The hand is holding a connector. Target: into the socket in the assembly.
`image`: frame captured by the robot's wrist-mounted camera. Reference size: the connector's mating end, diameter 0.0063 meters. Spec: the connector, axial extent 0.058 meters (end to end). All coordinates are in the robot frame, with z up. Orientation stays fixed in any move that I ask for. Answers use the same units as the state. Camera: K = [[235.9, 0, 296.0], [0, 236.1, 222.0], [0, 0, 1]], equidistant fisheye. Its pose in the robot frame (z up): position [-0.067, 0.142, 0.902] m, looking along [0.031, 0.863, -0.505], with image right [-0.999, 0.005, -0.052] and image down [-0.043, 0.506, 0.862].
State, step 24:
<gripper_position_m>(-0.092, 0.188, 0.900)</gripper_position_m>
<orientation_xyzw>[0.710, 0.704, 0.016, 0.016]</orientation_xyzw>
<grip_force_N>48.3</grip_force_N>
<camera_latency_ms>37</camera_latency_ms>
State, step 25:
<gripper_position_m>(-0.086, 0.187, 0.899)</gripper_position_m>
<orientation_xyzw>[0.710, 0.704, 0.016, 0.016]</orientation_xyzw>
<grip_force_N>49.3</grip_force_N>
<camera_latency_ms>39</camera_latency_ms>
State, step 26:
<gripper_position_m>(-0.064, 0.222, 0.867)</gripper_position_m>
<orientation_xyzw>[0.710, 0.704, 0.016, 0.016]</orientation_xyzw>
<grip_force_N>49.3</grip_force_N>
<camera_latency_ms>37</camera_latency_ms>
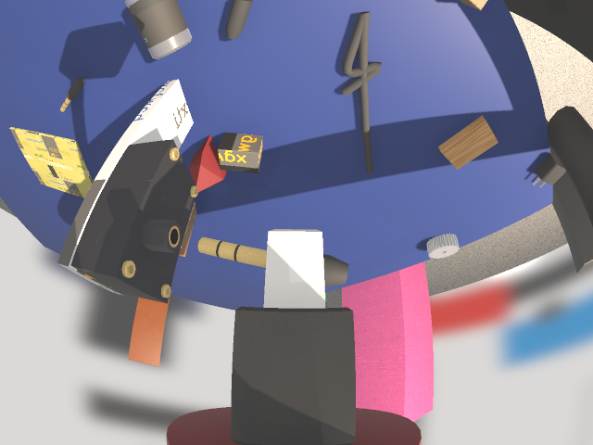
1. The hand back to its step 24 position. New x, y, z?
(-0.092, 0.188, 0.900)

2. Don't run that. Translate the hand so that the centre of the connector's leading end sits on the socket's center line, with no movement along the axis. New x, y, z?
(-0.064, 0.222, 0.865)

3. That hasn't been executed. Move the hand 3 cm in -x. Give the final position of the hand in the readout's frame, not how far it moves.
(-0.094, 0.222, 0.867)

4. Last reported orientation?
[0.710, 0.704, 0.016, 0.016]
